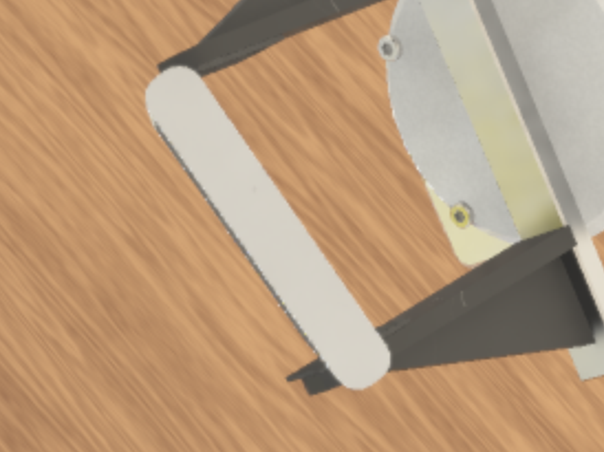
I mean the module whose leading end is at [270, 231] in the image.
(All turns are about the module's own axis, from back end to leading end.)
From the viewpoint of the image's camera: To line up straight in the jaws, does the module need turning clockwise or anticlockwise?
clockwise
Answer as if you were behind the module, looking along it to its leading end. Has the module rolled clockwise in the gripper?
yes
